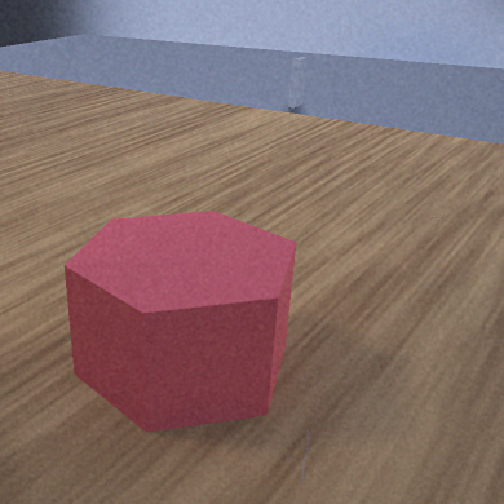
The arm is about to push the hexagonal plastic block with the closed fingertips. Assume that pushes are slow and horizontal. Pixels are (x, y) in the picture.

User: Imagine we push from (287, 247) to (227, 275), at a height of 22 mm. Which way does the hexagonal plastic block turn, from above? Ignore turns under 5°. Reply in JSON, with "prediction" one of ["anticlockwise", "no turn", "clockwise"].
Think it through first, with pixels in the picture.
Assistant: In the picture, it goes mostly left.
The center of mass is at (183, 309). Projected to the push's height, it's at (183, 296).
The push's line passes through the center of mass.
Pushing left, through the center of mass, slides it with almost no turn.
Answer: {"prediction": "no turn"}
